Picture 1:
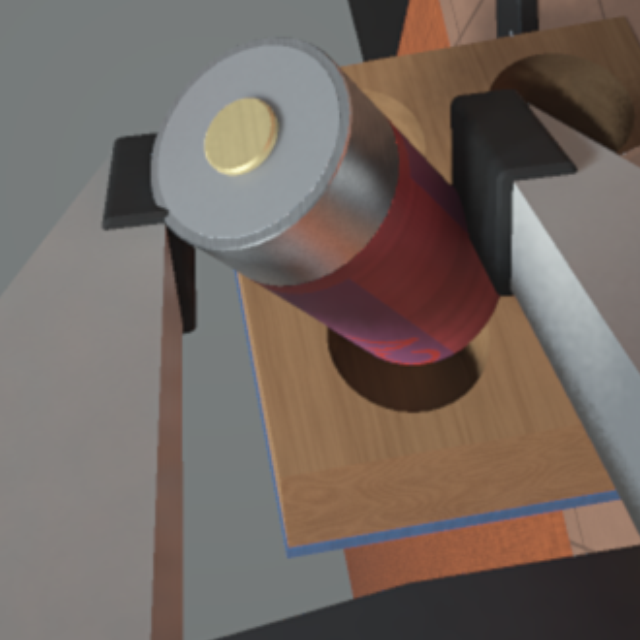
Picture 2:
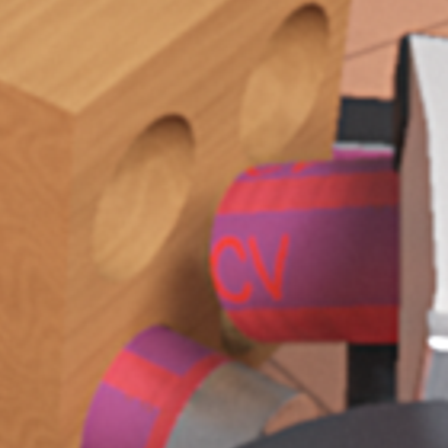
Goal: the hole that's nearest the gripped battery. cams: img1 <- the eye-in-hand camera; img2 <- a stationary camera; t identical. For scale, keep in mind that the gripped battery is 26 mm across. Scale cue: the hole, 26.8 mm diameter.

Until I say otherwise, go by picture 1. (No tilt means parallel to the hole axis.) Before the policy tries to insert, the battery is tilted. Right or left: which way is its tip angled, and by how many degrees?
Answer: Right, 25 degrees

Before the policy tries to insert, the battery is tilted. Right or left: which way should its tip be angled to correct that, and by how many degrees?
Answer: Left, 25 degrees

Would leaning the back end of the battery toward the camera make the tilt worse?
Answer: Yes
